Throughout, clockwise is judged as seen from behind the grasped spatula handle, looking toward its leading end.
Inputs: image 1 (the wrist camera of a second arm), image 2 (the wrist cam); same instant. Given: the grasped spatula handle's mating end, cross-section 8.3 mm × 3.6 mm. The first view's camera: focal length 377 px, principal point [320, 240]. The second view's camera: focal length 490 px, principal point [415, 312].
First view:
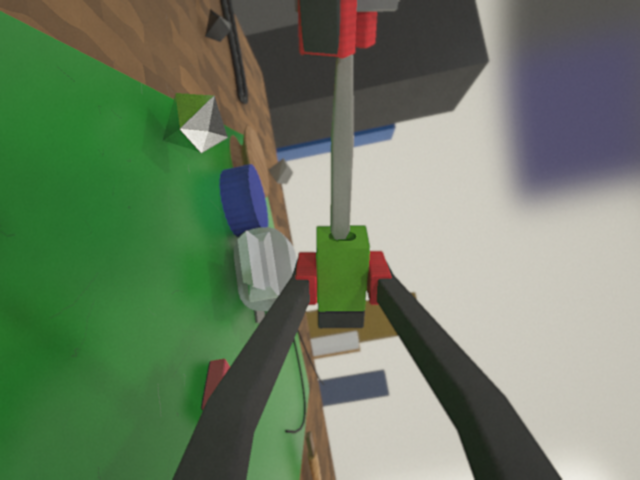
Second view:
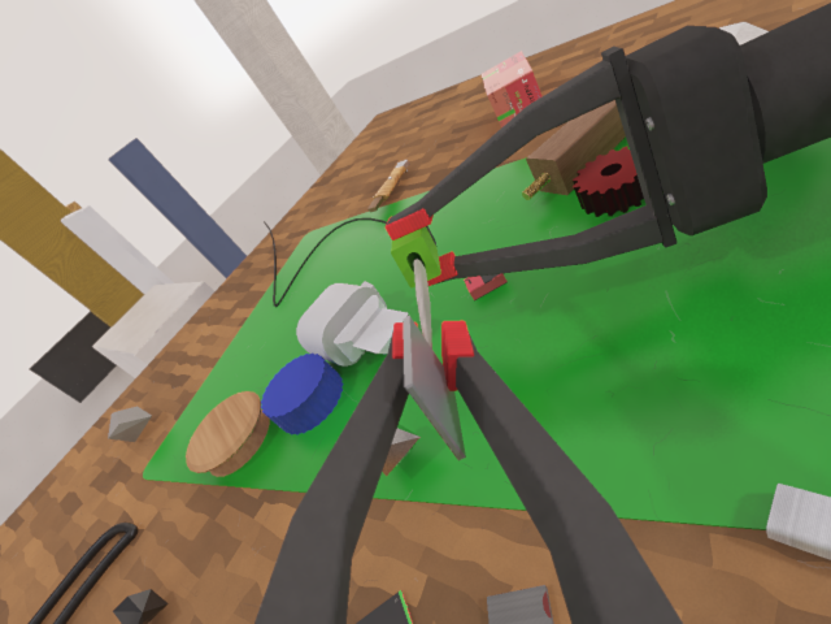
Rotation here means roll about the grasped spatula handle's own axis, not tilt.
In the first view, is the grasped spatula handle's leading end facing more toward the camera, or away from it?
Away
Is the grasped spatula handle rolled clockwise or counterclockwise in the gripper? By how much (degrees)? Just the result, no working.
Counterclockwise, 30°
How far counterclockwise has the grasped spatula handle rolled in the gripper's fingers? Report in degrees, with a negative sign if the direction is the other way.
+30
